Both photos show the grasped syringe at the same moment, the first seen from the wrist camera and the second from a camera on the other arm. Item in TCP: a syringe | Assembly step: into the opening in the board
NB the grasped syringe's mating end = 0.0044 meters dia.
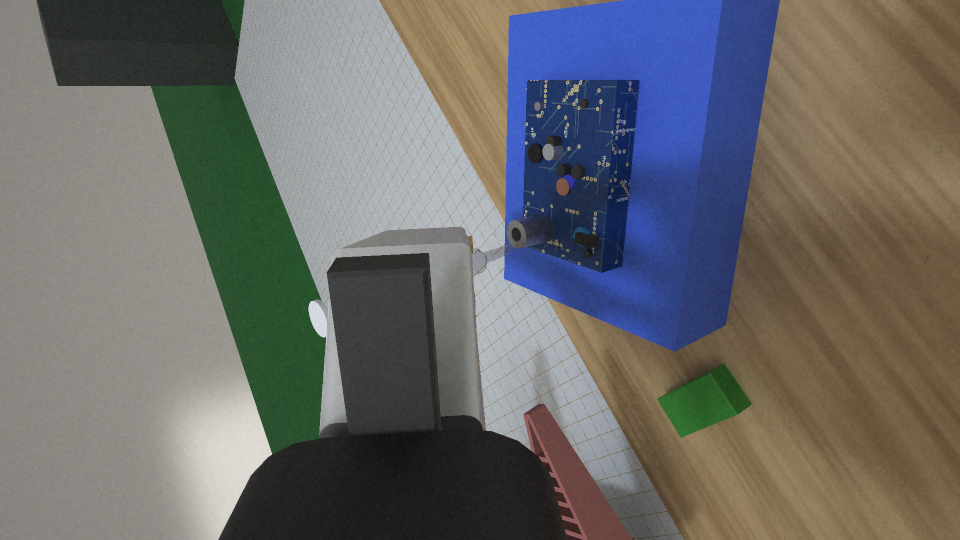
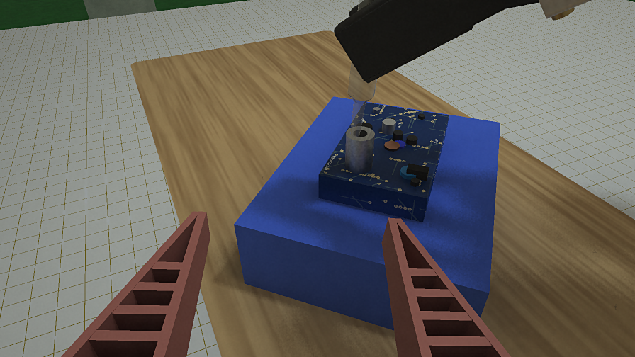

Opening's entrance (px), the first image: (516, 234)
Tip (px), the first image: (509, 248)
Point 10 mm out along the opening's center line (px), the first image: (497, 238)
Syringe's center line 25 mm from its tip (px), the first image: (463, 265)
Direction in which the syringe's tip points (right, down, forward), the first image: [0.72, -0.27, 0.64]
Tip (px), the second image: (355, 134)
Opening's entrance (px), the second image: (360, 133)
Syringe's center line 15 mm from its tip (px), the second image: (359, 100)
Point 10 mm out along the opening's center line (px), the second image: (361, 111)
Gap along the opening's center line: 3 mm
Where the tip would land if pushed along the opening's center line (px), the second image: (354, 139)
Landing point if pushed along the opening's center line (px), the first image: (514, 247)
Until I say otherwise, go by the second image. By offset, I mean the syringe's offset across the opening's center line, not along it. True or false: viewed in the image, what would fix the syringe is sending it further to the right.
True
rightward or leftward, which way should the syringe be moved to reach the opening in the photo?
rightward
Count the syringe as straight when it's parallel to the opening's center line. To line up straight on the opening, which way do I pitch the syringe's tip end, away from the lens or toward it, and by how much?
Toward the lens, 4.2°
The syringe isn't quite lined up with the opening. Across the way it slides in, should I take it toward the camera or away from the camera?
away
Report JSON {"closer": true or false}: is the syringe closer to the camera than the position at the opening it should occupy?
{"closer": true}
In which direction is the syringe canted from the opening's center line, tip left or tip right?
Left
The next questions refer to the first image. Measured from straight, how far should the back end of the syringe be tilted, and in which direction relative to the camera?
4.1°, away from the camera
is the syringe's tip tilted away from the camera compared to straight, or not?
yes
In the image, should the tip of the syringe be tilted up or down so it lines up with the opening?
down
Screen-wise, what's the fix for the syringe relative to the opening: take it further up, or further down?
Take it further up on the screen.
